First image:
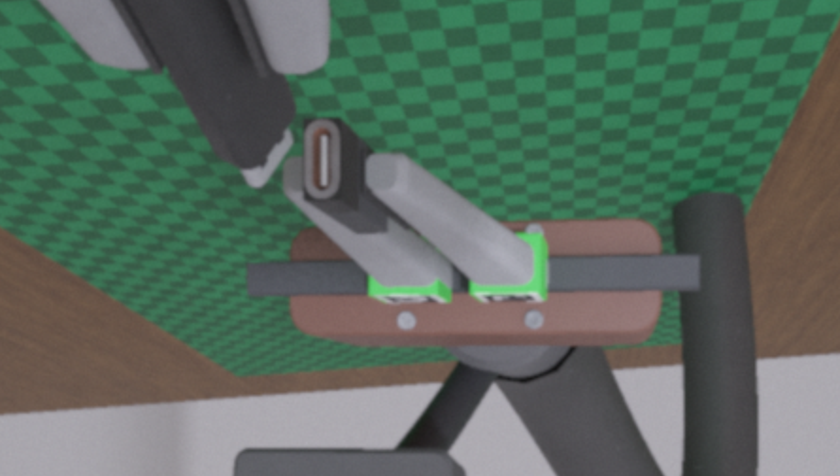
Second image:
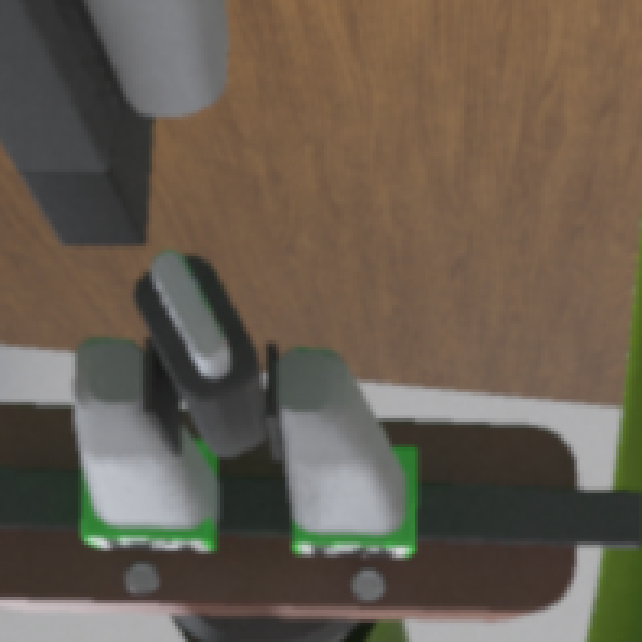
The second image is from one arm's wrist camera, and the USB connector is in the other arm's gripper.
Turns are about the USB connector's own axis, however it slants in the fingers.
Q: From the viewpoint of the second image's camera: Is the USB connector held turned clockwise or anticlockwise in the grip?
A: anticlockwise
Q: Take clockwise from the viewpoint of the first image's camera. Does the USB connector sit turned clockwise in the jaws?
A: yes
